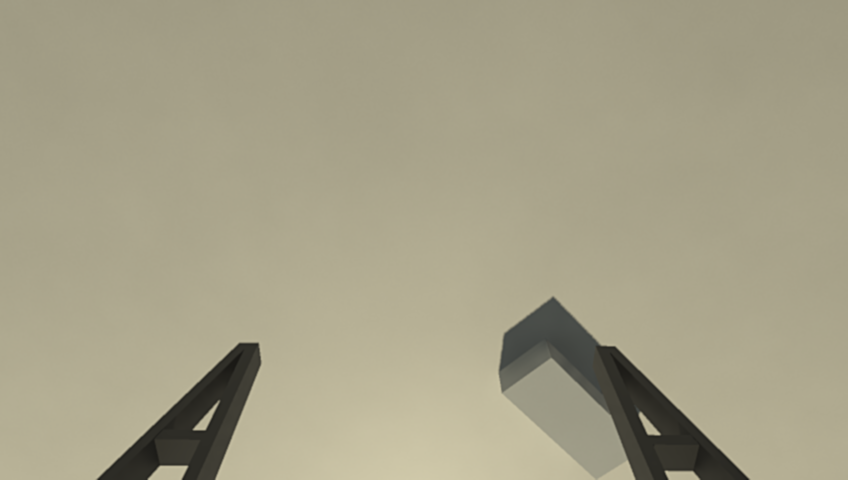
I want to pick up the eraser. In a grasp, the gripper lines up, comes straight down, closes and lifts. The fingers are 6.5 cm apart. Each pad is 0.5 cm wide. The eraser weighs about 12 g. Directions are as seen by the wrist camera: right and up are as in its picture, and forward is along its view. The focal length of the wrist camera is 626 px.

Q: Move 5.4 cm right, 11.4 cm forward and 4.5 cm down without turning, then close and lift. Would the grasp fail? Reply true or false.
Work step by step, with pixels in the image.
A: Open fingertips: [483, 418] and [655, 419]
Their height above the table: 0.5 cm
Way in: clear.
The fingers overlap it by 0.7 cm from their tips.
Width at the pads: 3.2 cm
Once gripped, the pads press on it about 20° from head-on.
Weight: about 12 g
Center of mass: [571, 410], 0.7 cm horizontally from the middle of where it's gripped
The pads can hold that.
Answer: false

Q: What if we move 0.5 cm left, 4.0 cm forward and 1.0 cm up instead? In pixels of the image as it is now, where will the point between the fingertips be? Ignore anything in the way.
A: [405, 288]
